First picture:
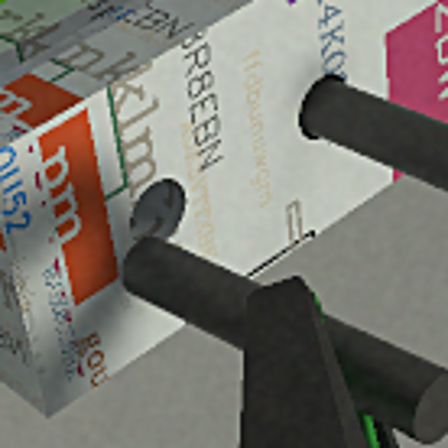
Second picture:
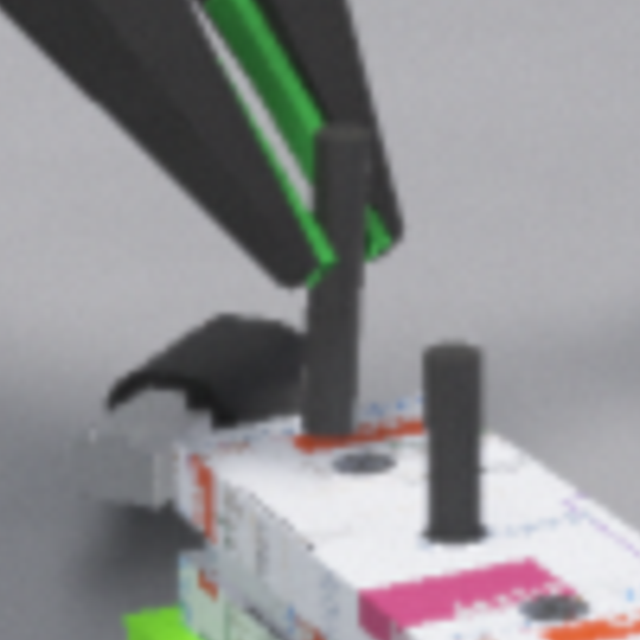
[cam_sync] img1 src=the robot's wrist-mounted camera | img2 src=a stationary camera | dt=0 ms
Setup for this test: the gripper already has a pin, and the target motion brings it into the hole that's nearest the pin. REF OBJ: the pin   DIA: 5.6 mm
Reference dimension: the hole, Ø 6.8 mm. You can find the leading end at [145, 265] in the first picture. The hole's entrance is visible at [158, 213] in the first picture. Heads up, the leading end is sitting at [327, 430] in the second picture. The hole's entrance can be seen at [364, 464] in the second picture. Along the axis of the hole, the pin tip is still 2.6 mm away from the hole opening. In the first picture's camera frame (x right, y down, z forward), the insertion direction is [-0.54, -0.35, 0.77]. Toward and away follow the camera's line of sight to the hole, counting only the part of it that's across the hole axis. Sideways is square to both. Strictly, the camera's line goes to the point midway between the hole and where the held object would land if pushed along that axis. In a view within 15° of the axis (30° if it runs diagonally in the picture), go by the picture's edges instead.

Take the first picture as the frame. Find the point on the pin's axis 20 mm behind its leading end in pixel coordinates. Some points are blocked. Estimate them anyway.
[319, 350]

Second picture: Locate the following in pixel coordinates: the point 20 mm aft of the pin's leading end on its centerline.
[337, 240]

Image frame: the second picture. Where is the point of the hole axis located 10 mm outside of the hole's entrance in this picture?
[361, 370]

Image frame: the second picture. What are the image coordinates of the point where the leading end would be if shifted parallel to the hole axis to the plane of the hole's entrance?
[327, 454]

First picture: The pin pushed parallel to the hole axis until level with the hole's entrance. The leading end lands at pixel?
[125, 254]

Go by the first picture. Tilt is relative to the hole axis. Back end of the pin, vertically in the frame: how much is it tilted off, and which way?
4°, up

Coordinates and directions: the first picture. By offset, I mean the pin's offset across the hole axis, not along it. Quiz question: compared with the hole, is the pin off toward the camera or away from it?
Toward it

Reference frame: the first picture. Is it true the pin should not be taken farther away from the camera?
No
